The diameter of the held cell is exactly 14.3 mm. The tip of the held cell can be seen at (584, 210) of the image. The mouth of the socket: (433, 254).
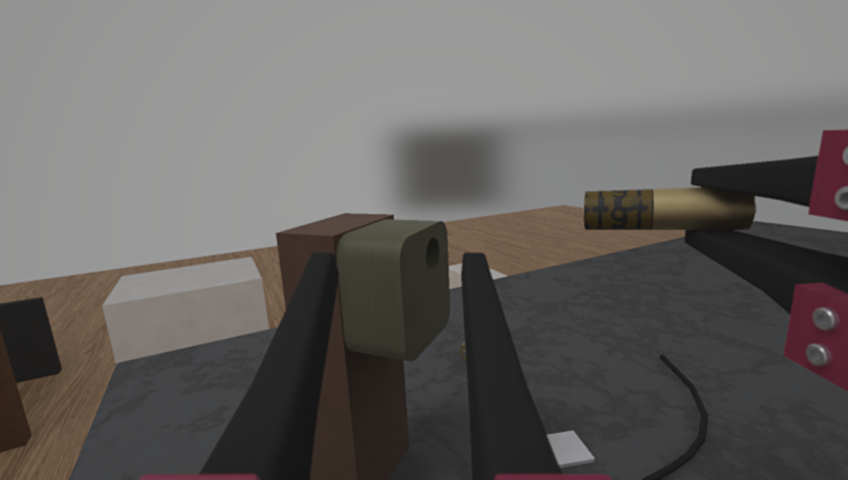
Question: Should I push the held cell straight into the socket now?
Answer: Not yet. Tilt the held cell's rear end 2.2° down in the image, pivoting on its leading end. Shift the held cell 20.4 mm down in the image and 10.9 mm away from the camera. Then push it straight in.
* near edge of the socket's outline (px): (426, 254)
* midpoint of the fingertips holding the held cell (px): (702, 205)
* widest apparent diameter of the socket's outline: 33 px
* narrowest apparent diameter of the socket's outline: 13 px
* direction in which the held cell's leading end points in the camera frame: [-0.92, -0.01, 0.40]
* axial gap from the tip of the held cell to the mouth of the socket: 64.8 mm
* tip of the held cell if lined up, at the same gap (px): (583, 264)
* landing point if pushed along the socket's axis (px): (425, 207)
